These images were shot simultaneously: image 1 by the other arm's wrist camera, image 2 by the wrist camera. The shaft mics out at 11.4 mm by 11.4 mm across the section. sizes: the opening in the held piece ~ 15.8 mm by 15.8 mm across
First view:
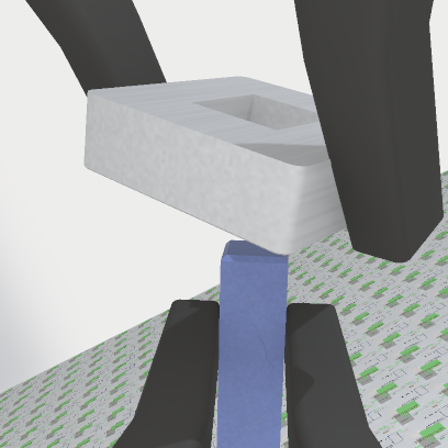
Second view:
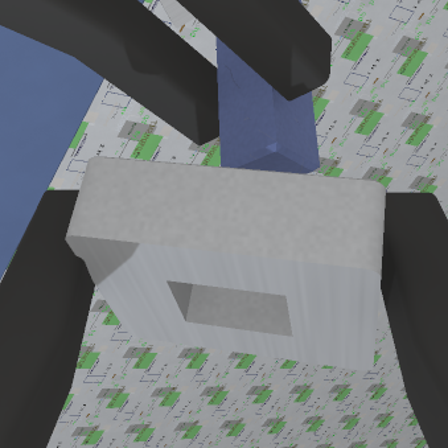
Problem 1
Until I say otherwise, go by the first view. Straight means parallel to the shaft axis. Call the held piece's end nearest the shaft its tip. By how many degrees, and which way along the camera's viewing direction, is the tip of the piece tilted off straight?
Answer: 9.0° away from the camera

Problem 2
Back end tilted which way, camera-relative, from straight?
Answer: Toward the camera.

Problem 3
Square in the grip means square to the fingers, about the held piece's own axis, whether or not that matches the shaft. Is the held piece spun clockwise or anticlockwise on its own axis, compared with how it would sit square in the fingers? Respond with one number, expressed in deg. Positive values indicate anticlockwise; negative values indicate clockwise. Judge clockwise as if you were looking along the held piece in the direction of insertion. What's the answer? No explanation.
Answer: 6.4

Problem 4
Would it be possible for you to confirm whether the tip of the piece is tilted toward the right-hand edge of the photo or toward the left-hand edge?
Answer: It is tilted toward the left-hand edge.

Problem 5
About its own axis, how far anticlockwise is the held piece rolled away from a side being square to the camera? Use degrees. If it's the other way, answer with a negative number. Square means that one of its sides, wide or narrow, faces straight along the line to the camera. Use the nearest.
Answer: -34.1

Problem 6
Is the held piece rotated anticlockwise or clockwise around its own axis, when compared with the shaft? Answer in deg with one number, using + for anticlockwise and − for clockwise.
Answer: -33.8

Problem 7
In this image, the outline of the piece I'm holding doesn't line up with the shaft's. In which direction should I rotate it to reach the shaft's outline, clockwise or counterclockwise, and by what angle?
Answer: Counterclockwise, 33.8°.

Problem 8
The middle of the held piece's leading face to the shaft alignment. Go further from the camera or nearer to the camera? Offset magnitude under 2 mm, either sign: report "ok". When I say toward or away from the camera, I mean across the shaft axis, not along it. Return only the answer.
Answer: Further

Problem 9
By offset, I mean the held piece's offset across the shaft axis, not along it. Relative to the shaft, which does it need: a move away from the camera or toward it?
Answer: away
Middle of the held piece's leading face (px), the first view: x=253, y=182
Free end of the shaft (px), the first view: x=255, y=248
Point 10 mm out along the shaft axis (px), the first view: x=257, y=192
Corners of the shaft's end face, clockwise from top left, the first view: x=230, y=240, x=283, y=242, x=283, y=257, x=226, y=254
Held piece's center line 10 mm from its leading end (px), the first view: x=262, y=120
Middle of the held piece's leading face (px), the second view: x=244, y=232
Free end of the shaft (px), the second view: x=270, y=171
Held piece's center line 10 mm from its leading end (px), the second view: x=233, y=298
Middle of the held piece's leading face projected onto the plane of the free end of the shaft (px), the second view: x=240, y=152
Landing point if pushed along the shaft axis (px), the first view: x=250, y=261
